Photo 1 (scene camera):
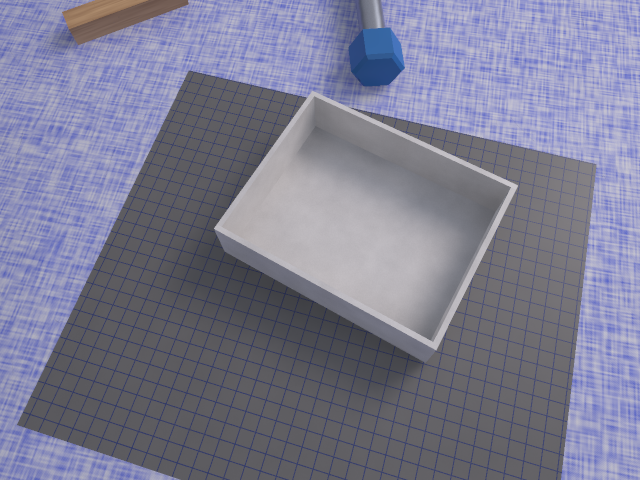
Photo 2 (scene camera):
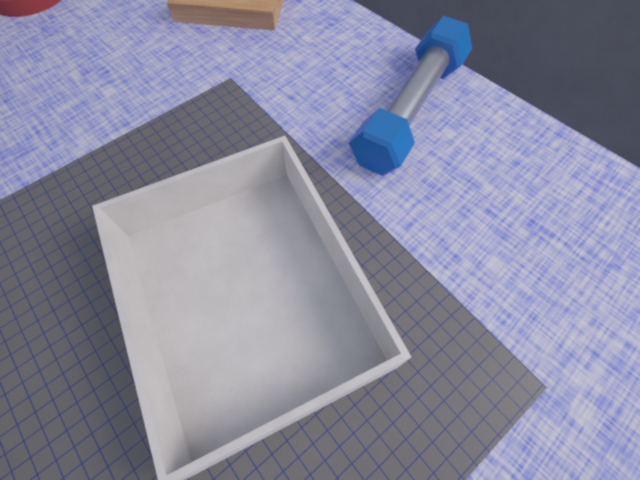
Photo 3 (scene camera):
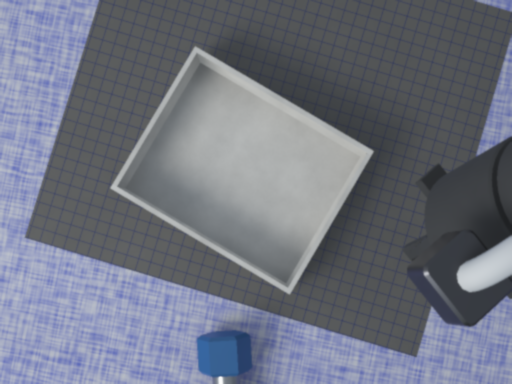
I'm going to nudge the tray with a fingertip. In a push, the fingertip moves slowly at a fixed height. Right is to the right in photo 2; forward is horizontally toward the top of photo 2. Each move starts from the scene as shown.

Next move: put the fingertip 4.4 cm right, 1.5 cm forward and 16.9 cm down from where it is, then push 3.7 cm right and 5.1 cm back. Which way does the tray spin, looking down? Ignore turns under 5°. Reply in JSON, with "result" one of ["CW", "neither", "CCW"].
{"result": "CW"}

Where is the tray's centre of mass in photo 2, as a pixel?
(245, 289)

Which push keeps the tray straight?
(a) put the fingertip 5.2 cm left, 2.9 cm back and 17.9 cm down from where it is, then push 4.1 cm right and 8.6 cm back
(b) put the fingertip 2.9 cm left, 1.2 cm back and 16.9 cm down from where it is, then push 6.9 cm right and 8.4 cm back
(b)

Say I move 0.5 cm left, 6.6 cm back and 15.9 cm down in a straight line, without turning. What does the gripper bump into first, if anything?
The tray

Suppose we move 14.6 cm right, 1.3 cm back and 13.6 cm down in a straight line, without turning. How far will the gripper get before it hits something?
All the way

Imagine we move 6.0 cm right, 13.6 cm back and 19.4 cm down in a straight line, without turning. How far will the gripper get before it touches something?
About 22.8 cm
